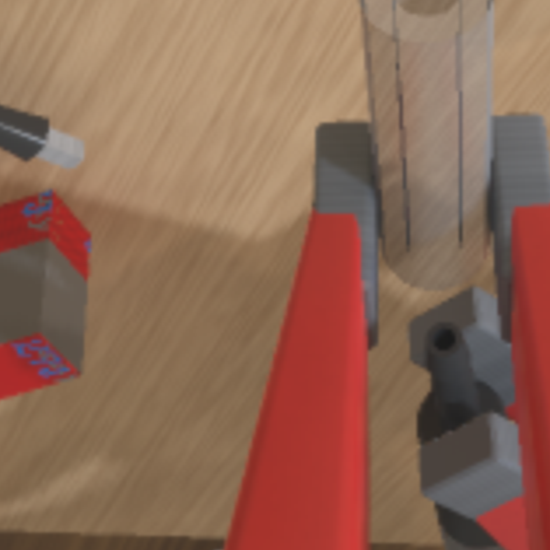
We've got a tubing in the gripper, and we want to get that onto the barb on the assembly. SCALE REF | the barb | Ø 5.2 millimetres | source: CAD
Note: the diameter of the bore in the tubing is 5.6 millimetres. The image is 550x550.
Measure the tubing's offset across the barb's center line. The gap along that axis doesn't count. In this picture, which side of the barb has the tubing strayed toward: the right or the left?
It has strayed toward the right.

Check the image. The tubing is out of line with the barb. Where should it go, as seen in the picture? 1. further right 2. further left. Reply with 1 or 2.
2

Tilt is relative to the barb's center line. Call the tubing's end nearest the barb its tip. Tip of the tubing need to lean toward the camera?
Yes

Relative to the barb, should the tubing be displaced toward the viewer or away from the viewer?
Away from the viewer

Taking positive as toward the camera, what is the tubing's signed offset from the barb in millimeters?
+0.8 mm

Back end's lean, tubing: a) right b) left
a
